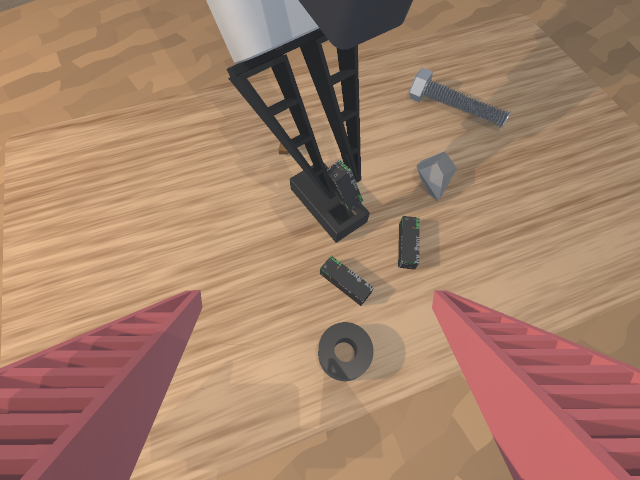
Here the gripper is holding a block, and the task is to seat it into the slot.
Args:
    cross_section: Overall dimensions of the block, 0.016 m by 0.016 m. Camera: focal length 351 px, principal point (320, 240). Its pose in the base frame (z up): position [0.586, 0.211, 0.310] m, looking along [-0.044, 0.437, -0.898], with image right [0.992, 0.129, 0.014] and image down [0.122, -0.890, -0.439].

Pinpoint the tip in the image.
(351, 201)
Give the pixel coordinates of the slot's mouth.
(341, 212)
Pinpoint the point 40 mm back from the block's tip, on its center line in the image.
(340, 176)
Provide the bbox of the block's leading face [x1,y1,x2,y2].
[339, 191, 363, 211]
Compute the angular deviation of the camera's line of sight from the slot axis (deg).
31°
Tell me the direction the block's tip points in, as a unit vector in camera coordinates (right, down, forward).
[0.32, 0.44, 0.84]
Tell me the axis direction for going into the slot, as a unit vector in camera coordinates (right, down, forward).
[-0.01, 0.44, 0.90]
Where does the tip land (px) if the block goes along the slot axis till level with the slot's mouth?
(350, 208)
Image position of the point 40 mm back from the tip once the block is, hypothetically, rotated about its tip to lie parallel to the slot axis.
(356, 175)
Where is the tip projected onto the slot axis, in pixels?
(342, 205)
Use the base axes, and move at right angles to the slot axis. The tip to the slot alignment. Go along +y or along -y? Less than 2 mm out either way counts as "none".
-y
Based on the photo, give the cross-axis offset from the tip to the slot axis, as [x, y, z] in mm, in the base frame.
[-7.7, -5.6, 0.0]
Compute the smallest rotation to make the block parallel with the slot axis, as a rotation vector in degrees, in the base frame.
[-1, 19, 0]
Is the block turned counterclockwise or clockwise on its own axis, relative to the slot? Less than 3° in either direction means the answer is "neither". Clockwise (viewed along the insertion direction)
neither
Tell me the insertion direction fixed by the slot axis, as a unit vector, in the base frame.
[0.00, 0.00, -1.00]
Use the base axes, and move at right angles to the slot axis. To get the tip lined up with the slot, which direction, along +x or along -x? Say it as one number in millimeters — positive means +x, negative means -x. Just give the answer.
-7.7
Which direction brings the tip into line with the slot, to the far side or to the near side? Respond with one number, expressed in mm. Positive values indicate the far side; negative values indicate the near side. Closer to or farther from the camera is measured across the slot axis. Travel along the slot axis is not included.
-5.9
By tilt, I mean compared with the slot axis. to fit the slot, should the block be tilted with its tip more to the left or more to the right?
left
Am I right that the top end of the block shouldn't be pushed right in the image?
No
